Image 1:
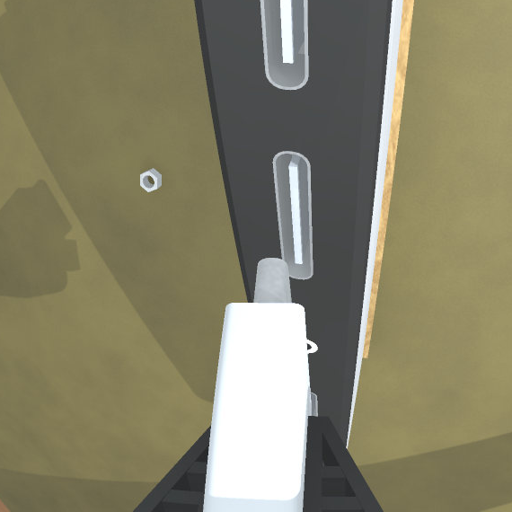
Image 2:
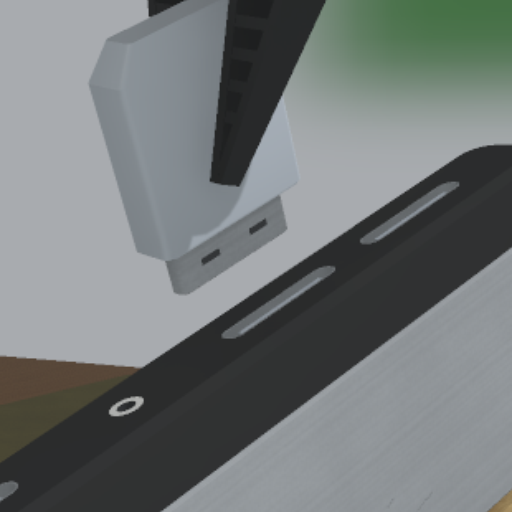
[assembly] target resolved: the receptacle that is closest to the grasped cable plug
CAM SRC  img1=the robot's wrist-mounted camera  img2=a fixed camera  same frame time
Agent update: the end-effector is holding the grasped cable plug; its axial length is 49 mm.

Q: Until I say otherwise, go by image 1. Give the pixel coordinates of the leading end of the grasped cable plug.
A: (279, 313)
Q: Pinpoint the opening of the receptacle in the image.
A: (295, 223)
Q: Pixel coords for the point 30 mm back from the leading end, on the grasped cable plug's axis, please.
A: (270, 500)
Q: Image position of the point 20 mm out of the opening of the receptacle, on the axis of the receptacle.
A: (264, 325)
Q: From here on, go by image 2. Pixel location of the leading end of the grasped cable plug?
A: (232, 259)
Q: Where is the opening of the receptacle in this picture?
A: (279, 301)
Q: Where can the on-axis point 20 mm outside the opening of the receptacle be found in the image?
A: (247, 211)
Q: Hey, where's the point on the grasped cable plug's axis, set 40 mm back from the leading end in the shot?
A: (183, 65)
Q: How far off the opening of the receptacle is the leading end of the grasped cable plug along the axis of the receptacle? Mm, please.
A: 13 mm
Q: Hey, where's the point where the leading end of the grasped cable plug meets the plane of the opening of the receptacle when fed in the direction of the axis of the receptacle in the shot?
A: (254, 319)
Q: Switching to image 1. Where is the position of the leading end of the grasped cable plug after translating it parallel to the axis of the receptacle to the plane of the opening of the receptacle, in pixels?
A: (296, 252)
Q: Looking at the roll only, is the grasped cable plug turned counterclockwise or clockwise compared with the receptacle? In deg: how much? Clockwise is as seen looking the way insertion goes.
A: 0°
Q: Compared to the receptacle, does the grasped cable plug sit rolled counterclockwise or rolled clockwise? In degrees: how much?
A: 0°
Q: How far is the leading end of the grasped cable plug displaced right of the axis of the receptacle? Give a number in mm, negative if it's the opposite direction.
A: 2
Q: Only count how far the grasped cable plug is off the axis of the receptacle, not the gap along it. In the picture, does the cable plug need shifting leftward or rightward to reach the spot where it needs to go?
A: It needs shifting leftward.
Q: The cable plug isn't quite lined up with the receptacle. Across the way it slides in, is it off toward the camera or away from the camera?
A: away
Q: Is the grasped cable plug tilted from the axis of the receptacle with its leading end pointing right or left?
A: Left
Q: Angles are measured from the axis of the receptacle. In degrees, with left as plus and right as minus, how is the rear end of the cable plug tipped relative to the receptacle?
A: -10°
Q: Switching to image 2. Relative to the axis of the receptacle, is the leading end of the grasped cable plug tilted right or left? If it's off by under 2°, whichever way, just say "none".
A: Left
